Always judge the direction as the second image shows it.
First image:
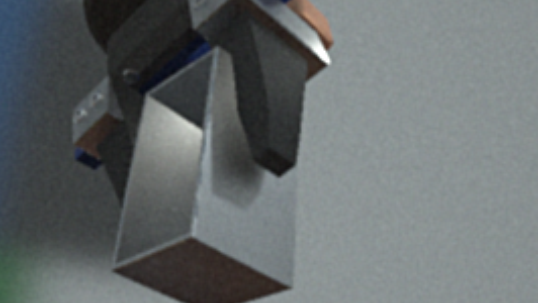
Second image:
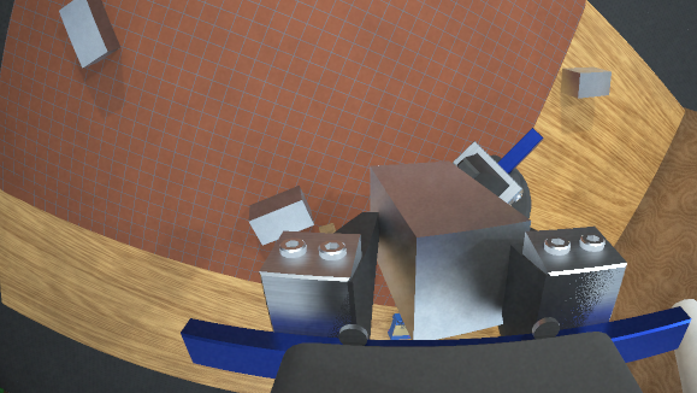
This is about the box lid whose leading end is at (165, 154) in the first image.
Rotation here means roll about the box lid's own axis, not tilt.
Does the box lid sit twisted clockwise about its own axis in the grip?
No
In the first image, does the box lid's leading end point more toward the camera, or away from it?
Toward
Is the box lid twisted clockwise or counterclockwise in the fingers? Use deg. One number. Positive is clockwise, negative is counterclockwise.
-16
